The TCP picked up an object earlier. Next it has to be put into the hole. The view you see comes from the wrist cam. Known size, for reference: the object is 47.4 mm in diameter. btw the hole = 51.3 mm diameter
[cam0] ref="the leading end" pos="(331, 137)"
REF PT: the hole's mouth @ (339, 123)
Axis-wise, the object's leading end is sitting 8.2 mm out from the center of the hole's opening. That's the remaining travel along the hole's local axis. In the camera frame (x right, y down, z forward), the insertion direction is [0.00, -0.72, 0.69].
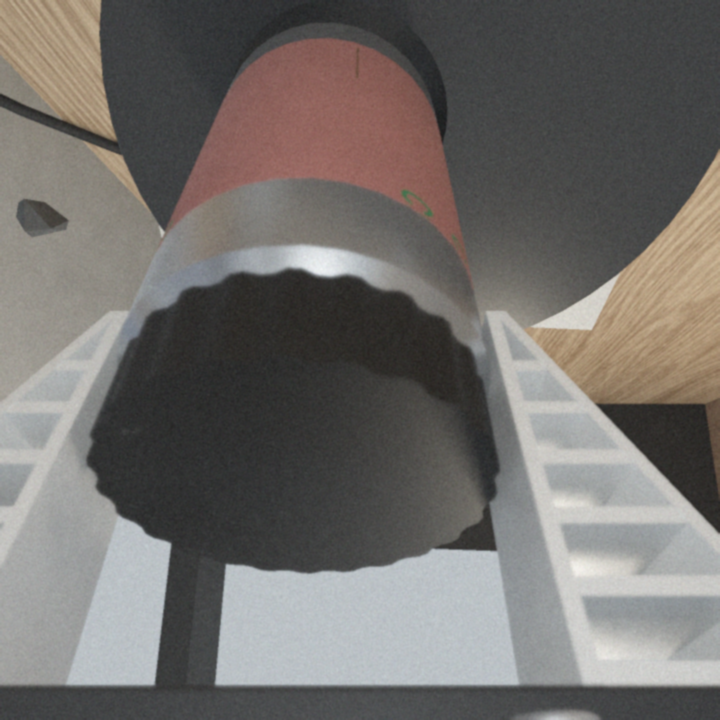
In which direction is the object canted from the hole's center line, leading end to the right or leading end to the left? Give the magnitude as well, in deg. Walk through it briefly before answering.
Leading end at (331, 137)
50 mm back along its center line: (318, 273)
If it were straight, that would be at (319, 273)
The difference has a component of 0.6 px to the left
At about 6.13 px/mm, that's 0.6 / 6.13 = 0.1 mm
Its rear end leans asin(0.1 / 50) = 0° that way
Answer: 0 degrees
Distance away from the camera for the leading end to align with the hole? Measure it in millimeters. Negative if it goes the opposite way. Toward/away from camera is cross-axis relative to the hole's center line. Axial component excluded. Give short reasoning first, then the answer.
Leading end at (331, 137), hole at (339, 123)
Gap along the axis ≈ 8.2 mm
Pushed straight in, it lands at (332, 122)
Its miss has a component of 0.8 px nearer to the camera
Scale that way ≈ 4.18 px/mm
Offset = 0.8 / 4.18 = 0.2 mm
Answer: +0.2
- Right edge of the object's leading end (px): (424, 147)
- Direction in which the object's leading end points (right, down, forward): [0.00, -0.72, 0.69]
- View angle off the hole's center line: 23 degrees
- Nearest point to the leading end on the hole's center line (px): (338, 139)
